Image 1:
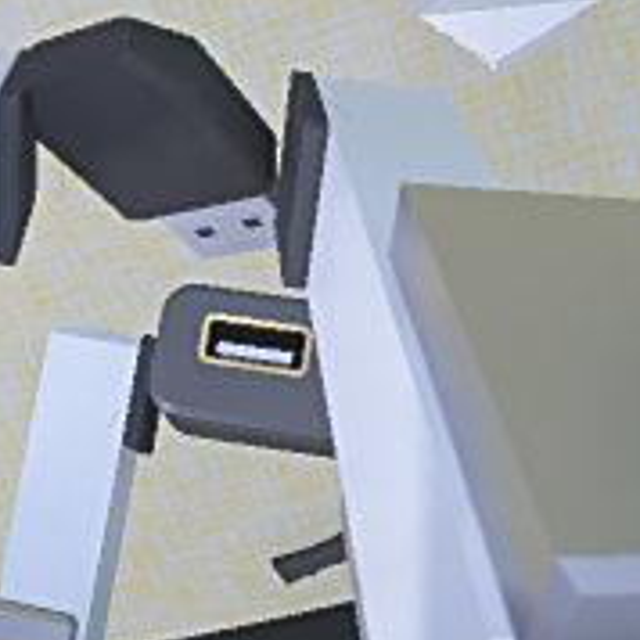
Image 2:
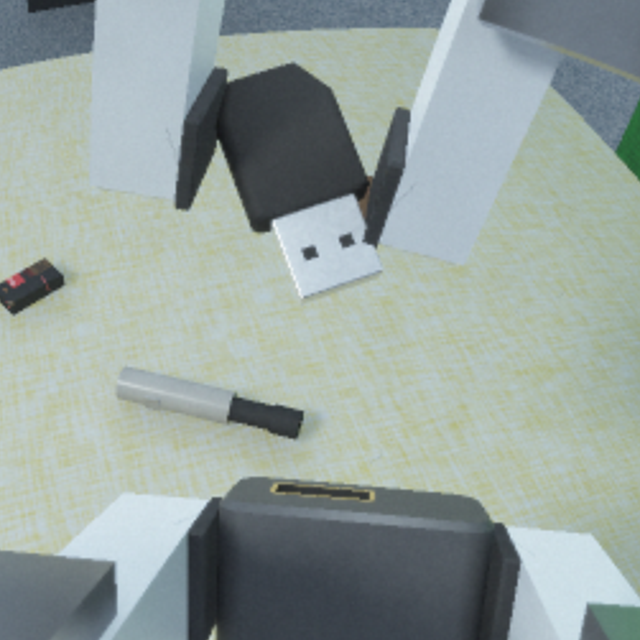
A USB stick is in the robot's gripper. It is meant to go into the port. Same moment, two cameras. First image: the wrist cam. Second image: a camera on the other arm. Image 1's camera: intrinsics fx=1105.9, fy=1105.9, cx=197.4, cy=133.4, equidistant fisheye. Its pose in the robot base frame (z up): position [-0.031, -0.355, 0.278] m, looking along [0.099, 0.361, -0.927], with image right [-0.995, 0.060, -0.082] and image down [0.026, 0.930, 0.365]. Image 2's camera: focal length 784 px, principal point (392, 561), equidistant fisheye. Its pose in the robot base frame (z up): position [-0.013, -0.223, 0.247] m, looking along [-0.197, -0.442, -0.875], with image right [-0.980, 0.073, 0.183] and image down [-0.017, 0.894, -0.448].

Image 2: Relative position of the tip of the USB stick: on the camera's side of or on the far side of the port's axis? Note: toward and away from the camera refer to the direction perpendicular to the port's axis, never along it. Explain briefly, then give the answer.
Image 2: tip at (341, 288), port at (323, 491)
Image 1: tip at (254, 233), port at (255, 344)
Let g be the gap along the axis, d the offset away from image 2's camera, and s the offset to the right in image 2
s ≈ 0.0 mm
In image 2 it looks 28.1 mm out along the axis: 0.97 g + 0.22 d = 28.1
In image 1 it looks 11.7 mm out along the axis: 0.22 g + 0.95 d - 0.24 s = 11.7
Solving: g = 27.6 mm, d = 5.9 mm
=> far side
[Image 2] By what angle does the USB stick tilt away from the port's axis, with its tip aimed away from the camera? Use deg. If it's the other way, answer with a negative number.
-8
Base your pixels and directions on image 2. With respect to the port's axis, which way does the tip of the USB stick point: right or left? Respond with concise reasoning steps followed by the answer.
Tip at (341, 288)
30 mm back along its center line: (269, 102)
If it were straight, that would be at (363, 80)
The difference has a component of 91.8 px left
At about 7.16 px/mm, that's 91.8 / 7.16 = 12.8 mm
Its back end leans asin(12.8 / 30) = 25° that way, so its tip points right
=> right
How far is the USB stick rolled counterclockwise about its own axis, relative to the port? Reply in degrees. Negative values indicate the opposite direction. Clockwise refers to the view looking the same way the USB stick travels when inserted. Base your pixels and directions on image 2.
9
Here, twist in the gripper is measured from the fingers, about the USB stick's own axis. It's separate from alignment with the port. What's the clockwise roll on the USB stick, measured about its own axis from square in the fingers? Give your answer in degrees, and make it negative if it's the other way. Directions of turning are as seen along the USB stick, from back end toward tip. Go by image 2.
1
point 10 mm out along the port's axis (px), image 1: (253, 326)
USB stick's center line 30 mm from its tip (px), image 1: (102, 77)
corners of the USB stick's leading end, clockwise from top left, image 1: (206, 224), (306, 204), (305, 242), (203, 261)
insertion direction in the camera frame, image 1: [0.08, 0.40, 0.91]
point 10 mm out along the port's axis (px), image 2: (329, 418)
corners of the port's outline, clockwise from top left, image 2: (279, 483), (370, 491), (370, 500), (274, 492)
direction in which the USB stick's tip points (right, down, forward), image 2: [0.34, 0.92, 0.19]
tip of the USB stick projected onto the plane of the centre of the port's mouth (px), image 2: (324, 482)
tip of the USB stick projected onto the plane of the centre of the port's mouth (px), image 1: (261, 300)
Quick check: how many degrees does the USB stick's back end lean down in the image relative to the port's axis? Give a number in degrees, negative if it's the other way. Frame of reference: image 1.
-11
